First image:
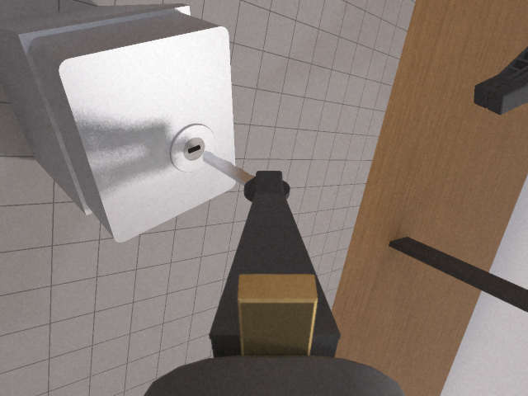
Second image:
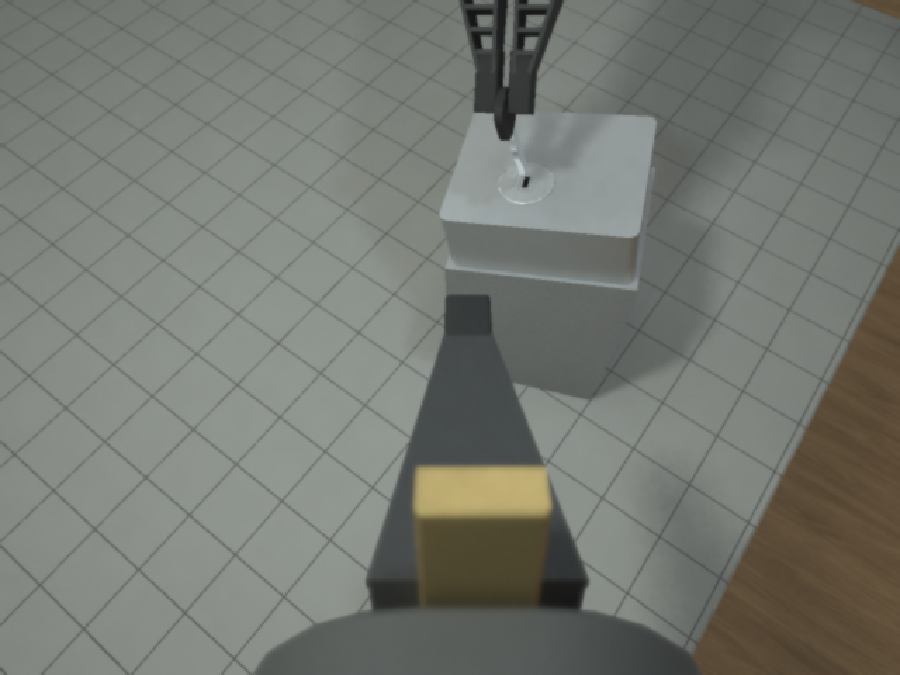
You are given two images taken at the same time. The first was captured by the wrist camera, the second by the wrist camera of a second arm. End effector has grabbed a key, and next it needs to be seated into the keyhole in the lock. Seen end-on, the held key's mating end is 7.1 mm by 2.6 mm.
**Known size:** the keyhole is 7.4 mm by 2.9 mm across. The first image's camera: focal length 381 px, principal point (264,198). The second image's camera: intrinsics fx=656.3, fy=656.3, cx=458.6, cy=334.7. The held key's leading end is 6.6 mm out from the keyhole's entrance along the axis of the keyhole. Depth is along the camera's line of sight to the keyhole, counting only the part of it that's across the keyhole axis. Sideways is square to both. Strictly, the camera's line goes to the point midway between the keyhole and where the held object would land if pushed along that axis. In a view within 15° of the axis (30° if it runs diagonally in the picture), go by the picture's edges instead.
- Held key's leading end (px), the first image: (204,153)
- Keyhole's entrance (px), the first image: (194,149)
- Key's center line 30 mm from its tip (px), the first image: (248,179)
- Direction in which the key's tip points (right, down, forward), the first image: [-0.77, -0.46, 0.45]
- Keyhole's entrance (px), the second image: (526,182)
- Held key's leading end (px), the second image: (524,174)
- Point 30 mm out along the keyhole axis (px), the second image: (521,133)
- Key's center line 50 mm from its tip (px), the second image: (500,99)
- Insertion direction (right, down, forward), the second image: [0.16, 0.51, 0.84]
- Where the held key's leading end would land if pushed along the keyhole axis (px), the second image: (525,184)
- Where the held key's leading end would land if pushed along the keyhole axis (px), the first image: (196,148)
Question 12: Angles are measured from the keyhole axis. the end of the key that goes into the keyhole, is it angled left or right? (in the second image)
right
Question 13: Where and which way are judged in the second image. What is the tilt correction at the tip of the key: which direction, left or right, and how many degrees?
Left, 7°
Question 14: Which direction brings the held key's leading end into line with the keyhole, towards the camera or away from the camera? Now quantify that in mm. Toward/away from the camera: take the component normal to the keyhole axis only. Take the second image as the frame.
Away, 1.4 mm
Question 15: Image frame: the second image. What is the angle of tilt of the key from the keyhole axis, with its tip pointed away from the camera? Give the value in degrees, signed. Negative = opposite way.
7
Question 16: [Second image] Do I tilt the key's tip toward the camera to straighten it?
Yes.
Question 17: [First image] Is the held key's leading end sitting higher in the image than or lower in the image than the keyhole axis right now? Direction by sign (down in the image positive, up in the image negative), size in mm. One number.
-1.0
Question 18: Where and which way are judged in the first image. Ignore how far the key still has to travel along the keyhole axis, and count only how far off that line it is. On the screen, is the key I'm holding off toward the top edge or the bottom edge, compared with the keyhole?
top
